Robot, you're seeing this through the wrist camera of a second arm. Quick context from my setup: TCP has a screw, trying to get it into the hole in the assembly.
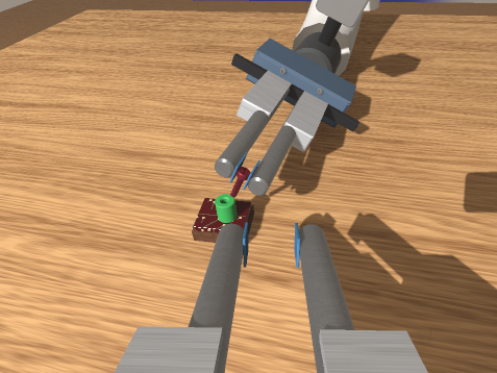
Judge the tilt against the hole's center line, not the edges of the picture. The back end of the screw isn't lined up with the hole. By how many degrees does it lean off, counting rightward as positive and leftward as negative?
+21.8°
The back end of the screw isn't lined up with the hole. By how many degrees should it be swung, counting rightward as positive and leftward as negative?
-21.8°
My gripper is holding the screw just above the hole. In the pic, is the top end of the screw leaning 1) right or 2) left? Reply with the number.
1
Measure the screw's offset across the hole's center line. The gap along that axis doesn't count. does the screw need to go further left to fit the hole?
yes
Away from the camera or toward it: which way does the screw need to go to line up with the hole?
toward
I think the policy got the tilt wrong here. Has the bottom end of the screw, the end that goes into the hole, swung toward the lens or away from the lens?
away
